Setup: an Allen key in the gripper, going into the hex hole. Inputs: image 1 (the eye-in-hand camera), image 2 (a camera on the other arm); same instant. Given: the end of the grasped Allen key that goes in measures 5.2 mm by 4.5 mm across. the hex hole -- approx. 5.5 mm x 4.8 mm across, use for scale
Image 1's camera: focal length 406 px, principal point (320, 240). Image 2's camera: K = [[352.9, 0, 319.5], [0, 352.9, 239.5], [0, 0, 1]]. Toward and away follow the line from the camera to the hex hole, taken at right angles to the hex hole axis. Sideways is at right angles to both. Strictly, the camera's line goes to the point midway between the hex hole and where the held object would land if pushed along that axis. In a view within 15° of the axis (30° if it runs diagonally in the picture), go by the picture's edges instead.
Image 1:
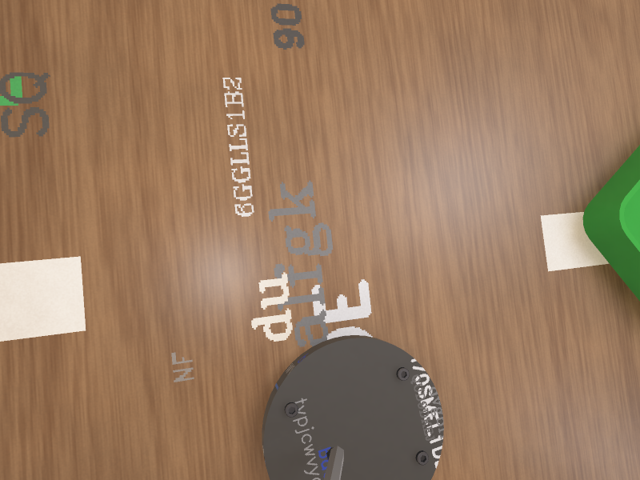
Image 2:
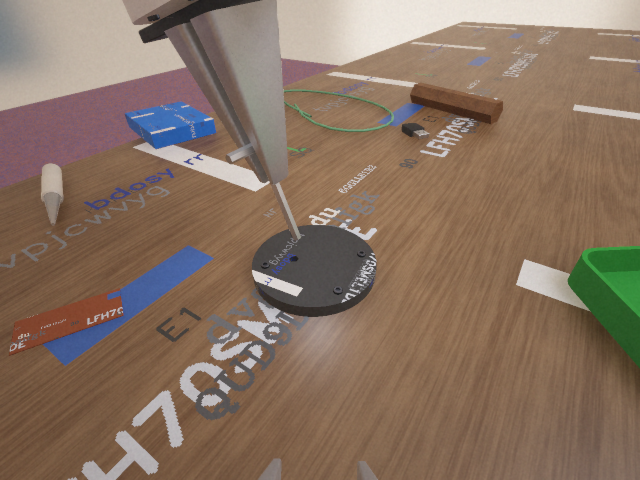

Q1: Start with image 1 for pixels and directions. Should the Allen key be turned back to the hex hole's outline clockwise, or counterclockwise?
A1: counterclockwise

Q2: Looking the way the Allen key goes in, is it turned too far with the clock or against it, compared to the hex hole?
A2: With it

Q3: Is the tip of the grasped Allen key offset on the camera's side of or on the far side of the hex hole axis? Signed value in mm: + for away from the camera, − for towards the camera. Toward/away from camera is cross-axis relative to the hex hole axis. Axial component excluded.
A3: -5.2

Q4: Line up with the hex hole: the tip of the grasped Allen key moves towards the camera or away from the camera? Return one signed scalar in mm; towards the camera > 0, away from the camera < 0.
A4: -5.2

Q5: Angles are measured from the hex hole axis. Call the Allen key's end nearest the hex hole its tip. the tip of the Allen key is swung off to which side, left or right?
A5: right

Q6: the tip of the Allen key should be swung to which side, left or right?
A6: left

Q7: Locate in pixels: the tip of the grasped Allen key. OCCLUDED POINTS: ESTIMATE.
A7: (337, 452)

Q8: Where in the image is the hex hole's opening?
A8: (333, 454)

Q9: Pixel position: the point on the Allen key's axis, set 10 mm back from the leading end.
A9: (334, 468)

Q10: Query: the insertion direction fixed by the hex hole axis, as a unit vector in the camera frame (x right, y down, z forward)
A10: [-0.23, 0.08, 0.97]

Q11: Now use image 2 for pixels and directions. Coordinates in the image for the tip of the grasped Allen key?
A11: (297, 238)

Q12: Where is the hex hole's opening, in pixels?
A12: (293, 258)

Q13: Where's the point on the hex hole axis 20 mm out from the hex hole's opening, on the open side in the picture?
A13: (291, 231)

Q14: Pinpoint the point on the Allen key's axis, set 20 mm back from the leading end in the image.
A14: (284, 207)

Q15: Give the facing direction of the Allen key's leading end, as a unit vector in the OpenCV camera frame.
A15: [0.32, 0.85, 0.41]

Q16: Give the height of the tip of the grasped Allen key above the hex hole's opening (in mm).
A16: 10.9

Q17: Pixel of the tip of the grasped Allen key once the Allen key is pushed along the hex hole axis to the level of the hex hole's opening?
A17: (298, 253)

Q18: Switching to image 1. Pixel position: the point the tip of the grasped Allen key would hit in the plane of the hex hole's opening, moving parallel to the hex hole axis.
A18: (329, 440)

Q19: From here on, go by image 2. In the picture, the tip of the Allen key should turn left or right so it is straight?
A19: left

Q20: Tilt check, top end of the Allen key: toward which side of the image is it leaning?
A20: Left

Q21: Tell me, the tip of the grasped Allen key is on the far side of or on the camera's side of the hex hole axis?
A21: far side

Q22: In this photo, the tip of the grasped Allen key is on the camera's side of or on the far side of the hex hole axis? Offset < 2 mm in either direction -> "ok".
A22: far side
